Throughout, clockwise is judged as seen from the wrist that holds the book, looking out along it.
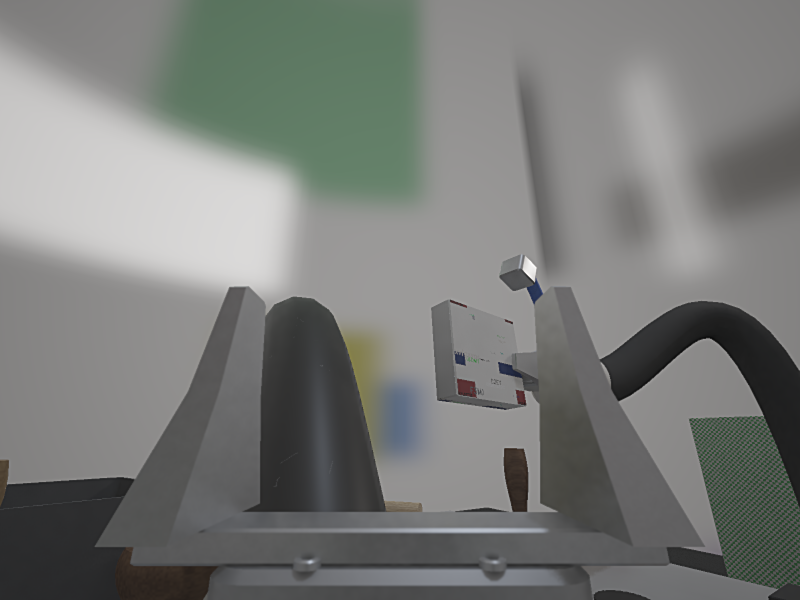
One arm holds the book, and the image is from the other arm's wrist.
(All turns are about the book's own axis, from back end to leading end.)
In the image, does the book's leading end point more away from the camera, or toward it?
toward
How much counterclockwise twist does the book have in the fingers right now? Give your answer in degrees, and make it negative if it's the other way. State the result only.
-5
